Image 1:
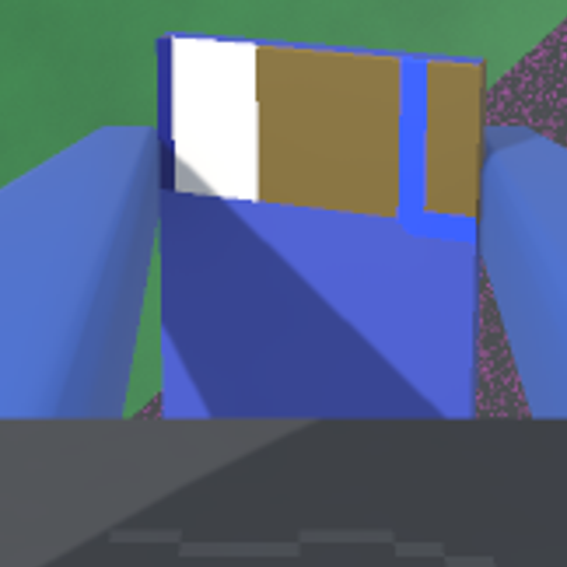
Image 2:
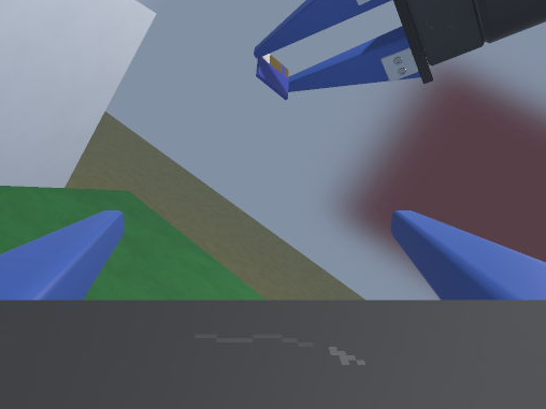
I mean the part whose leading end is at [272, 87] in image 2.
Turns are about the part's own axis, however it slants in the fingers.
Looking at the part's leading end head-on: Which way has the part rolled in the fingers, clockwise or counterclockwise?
Counterclockwise
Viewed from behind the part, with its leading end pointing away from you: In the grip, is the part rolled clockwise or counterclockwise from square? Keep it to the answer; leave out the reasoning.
Clockwise
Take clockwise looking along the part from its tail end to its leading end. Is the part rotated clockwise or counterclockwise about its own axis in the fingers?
Clockwise
